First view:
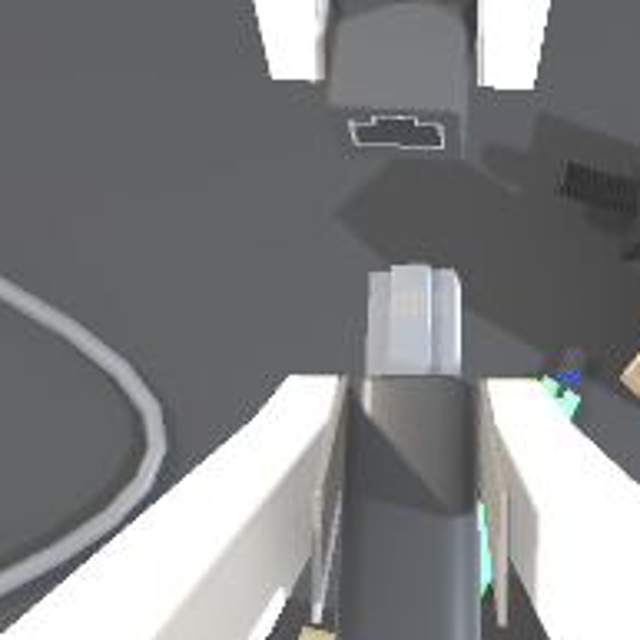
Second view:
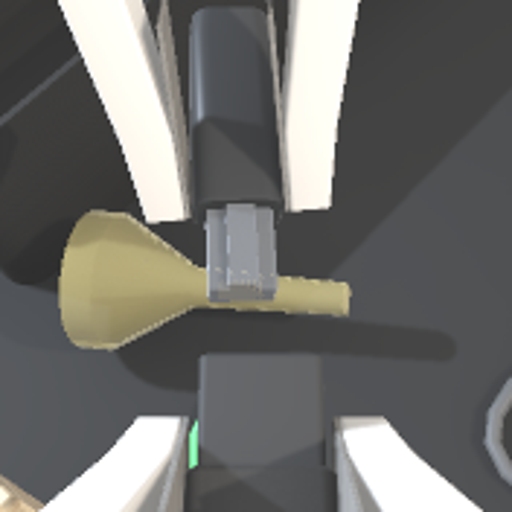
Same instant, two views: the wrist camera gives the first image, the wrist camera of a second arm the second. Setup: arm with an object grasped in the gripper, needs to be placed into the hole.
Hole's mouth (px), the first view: [397, 135]
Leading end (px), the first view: [415, 278]
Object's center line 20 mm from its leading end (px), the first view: [413, 429]
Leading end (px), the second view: [242, 295]
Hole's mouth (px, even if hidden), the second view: [261, 372]
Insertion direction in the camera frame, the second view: [0.00, 0.84, -0.54]
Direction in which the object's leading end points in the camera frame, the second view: [0.06, 0.88, -0.47]
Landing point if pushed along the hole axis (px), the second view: [241, 393]
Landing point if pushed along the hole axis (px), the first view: [424, 163]
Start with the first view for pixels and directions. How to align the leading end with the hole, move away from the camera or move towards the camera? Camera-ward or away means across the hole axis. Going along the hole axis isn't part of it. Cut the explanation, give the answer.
Towards
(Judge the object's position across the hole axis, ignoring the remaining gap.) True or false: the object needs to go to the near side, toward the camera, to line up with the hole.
True
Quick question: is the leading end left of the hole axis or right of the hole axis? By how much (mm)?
4.1 mm right
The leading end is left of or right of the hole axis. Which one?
Right
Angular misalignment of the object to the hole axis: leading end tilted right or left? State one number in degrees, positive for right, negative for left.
-3
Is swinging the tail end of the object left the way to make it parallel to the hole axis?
Yes
